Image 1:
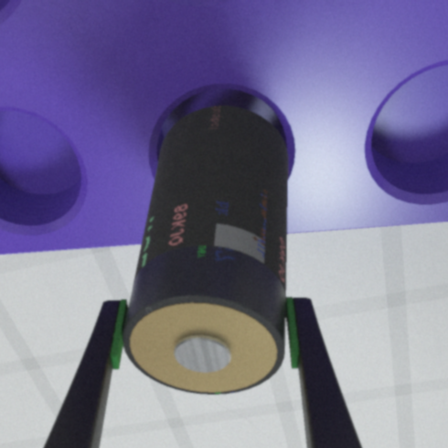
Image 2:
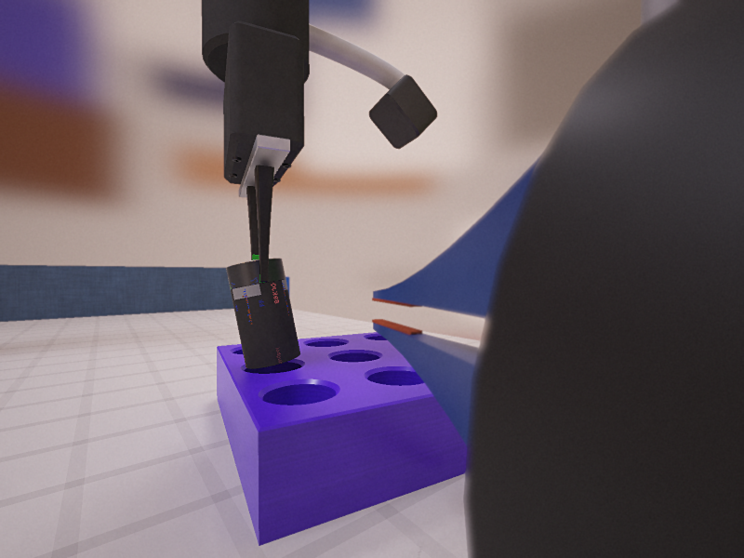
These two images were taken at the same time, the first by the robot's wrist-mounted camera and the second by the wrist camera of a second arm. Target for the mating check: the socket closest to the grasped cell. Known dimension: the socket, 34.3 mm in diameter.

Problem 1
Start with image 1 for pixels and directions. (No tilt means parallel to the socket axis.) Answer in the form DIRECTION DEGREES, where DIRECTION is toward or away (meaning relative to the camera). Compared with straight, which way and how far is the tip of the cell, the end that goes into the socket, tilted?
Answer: toward 10
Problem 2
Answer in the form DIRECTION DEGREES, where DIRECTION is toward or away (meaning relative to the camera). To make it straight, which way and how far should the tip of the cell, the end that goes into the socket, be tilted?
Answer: away 10
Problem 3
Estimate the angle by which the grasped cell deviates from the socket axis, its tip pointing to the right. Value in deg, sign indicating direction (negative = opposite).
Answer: 4
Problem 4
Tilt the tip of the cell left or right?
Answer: Left
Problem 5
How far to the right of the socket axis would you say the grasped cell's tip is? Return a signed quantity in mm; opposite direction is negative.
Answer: 0.6
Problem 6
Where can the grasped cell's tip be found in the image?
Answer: (223, 162)
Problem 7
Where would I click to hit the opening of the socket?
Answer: (221, 157)
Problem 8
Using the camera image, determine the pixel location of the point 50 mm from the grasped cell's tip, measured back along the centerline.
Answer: (207, 310)
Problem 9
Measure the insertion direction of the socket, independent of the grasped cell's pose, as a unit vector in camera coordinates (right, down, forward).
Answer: [0.06, -0.68, 0.73]
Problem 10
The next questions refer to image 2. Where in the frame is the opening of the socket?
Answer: (273, 365)
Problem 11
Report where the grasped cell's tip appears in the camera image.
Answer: (273, 360)
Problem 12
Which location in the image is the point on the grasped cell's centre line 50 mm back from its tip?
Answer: (258, 280)
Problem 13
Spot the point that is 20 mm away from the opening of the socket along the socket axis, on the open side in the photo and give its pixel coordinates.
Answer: (273, 332)
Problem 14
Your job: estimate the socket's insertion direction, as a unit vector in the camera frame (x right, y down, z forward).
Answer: [0.00, 1.00, 0.01]
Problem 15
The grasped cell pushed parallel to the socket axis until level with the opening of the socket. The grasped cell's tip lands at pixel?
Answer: (273, 365)
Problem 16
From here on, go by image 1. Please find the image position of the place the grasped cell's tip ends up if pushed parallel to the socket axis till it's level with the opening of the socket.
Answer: (223, 156)
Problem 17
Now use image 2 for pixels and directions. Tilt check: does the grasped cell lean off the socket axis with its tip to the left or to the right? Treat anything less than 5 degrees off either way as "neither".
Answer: right
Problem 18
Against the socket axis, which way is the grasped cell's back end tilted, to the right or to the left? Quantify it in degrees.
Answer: left, 10 degrees
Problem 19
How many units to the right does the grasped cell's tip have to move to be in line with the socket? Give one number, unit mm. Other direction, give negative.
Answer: -0.2
